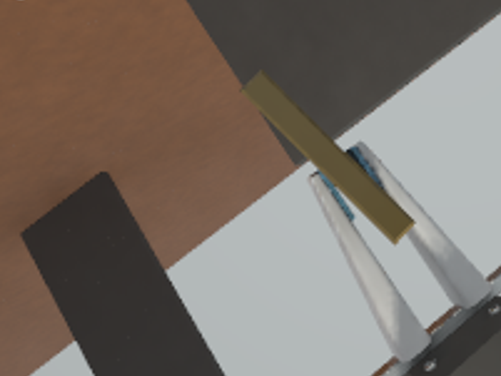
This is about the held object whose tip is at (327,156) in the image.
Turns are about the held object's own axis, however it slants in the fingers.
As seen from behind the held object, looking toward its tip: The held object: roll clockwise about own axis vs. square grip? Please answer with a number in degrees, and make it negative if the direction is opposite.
+11
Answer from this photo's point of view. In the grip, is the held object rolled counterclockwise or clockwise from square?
Counterclockwise
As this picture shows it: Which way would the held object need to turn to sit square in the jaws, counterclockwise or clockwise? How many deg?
11° clockwise
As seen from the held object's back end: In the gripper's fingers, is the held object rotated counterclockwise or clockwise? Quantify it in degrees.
11° clockwise
